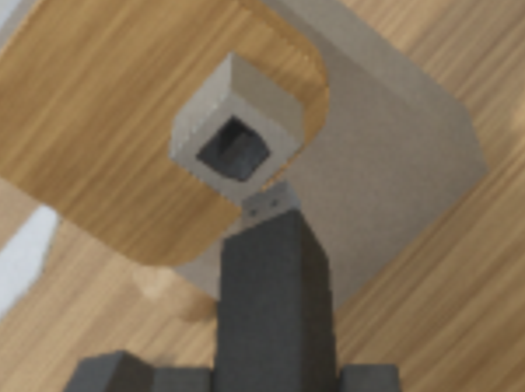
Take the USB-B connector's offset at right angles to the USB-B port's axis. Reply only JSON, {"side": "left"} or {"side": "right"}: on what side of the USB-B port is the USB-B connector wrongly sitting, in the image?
{"side": "right"}
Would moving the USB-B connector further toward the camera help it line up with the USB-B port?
Yes
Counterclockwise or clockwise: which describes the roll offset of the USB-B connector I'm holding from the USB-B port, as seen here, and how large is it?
Clockwise, 22°.
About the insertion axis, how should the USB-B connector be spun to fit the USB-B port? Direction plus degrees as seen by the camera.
CCW 22°
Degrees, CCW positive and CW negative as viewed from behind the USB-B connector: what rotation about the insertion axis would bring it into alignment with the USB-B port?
22°
